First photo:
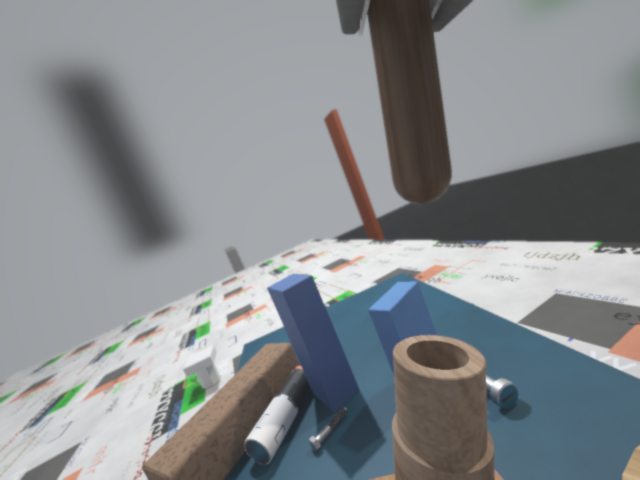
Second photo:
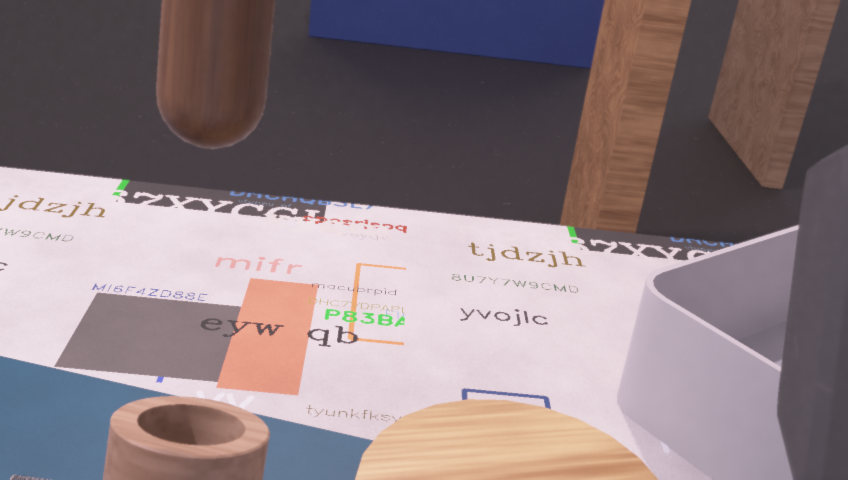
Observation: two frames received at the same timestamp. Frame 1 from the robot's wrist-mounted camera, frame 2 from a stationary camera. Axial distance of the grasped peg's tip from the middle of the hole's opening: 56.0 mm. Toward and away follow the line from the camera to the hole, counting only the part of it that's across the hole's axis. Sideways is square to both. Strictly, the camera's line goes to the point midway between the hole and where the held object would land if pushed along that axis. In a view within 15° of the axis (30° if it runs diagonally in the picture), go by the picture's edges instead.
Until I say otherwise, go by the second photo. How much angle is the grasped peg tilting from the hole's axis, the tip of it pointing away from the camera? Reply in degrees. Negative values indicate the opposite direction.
4

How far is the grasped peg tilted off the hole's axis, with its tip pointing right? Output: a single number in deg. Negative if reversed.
3

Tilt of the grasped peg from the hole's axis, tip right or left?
Right

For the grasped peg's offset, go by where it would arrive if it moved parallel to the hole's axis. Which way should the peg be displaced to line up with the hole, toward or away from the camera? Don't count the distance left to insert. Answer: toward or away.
toward
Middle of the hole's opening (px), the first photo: [436, 353]
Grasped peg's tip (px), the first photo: [425, 203]
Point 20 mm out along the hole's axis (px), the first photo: [434, 301]
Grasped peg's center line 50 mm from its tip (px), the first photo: [405, 63]
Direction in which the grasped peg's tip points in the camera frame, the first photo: [0.17, 0.98, 0.09]
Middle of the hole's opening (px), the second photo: [192, 423]
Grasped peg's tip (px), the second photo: [207, 146]
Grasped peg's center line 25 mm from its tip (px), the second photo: [217, 16]
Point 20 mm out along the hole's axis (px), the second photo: [205, 329]
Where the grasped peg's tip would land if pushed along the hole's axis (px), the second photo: [169, 417]
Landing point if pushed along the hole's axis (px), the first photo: [430, 347]

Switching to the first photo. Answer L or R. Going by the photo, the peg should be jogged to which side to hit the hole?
R

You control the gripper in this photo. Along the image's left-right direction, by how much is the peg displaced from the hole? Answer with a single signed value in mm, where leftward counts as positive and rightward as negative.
+2.0 mm
